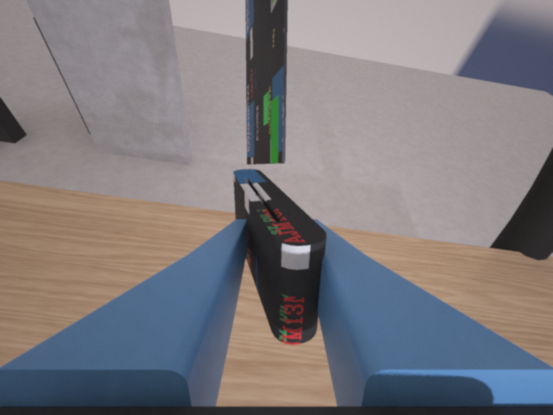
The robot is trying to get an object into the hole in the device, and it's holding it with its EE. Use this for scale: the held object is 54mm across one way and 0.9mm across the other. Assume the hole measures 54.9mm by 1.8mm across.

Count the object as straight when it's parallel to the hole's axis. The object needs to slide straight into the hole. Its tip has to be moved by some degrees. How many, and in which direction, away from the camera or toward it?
12 degrees, away from the camera.
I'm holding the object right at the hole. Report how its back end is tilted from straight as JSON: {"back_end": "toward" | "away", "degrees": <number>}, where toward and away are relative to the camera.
{"back_end": "away", "degrees": 12}
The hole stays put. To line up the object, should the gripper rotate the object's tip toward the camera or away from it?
Rotate the tip 12° away from the camera.
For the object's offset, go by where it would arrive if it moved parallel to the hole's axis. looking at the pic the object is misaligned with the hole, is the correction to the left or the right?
to the left
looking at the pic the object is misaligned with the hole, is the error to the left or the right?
to the right
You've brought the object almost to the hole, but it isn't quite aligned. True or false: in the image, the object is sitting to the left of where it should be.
False
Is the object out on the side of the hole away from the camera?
No
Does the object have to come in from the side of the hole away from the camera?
No
